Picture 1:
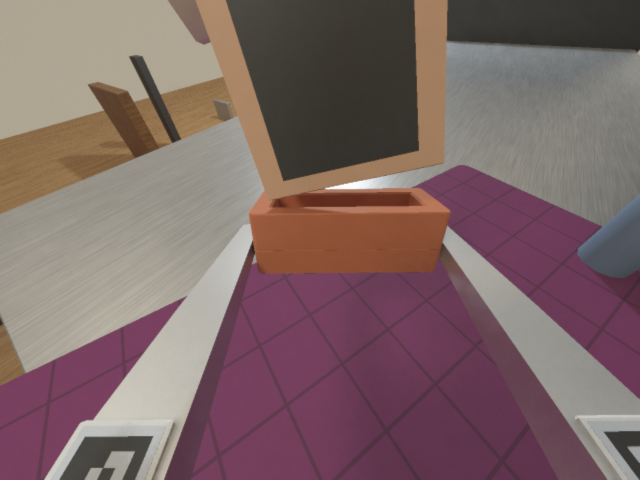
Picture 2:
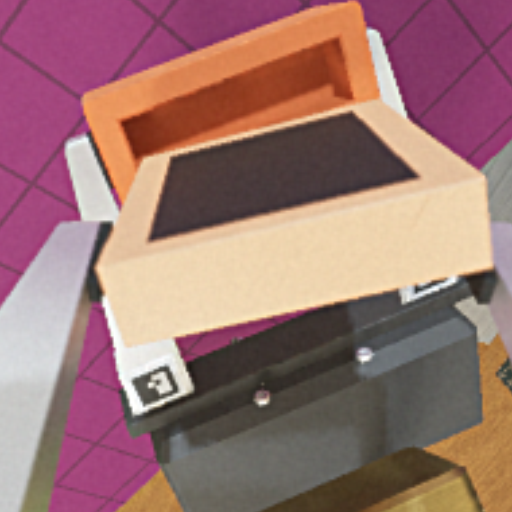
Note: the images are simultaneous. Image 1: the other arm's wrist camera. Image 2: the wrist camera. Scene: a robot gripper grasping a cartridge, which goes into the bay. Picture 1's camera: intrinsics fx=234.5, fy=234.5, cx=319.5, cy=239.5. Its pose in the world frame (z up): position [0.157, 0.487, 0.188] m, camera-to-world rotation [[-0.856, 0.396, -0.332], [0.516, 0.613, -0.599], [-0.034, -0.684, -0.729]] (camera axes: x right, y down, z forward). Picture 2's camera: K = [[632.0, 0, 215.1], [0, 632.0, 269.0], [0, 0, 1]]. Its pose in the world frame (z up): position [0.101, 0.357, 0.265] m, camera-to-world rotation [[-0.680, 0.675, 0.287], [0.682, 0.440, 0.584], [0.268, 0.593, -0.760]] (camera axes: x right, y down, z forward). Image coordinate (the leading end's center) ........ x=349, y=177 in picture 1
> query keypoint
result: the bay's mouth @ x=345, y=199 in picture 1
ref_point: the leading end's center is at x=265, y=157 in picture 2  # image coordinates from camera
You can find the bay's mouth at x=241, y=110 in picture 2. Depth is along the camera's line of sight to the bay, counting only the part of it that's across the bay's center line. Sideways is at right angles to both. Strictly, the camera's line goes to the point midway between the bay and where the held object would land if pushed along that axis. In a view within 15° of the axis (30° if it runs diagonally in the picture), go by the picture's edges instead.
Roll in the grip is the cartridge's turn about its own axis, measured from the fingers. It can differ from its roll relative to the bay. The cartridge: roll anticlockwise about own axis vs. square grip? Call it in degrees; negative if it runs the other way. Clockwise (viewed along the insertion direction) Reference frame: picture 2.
14
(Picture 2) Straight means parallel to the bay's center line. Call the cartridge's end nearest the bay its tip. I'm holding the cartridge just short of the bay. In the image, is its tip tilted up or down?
Up
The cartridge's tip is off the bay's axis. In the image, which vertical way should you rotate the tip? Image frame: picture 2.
Down
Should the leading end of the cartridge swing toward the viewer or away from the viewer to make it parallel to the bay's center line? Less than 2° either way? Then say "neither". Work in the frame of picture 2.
toward
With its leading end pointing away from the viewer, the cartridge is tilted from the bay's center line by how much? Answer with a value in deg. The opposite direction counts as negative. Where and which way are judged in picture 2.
9
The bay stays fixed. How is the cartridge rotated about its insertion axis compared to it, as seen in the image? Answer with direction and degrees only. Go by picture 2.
clockwise 4 degrees
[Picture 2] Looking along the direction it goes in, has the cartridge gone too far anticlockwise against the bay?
No
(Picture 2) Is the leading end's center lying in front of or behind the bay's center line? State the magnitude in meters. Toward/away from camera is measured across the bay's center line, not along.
behind, 0.007 m
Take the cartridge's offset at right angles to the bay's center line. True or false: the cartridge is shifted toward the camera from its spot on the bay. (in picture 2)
False
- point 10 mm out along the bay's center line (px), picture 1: x=347, y=172
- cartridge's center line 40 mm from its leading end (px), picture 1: x=320, y=13
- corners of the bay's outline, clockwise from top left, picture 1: x=277, y=193, x=410, y=192, x=425, y=205, x=270, y=206
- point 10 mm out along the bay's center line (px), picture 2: x=252, y=115
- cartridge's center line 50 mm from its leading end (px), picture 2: x=287, y=242
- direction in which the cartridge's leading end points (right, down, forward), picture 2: [0.01, -0.41, 0.91]
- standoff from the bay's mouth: 0.010 m
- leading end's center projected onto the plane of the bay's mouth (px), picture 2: x=253, y=149
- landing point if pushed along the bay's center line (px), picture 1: x=348, y=208
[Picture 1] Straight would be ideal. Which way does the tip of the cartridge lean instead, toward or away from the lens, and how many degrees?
Away from the lens, 2°
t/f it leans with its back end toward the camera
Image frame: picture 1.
true
